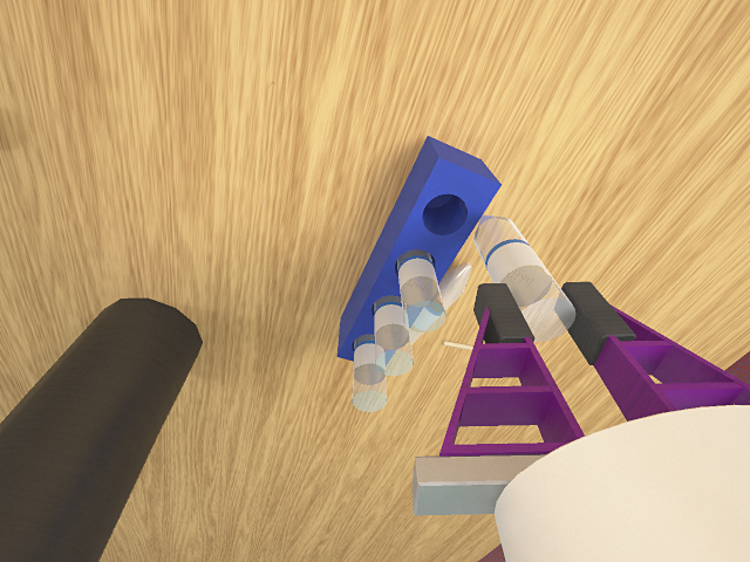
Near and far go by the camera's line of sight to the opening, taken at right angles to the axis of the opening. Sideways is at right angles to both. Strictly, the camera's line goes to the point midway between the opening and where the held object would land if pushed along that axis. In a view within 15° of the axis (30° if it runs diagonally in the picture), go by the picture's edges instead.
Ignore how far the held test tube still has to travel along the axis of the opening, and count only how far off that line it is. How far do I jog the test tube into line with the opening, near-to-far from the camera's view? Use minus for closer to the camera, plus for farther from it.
-11.5 mm
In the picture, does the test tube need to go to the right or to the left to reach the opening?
It needs to go to the left.
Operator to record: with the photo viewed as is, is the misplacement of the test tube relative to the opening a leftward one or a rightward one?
Rightward
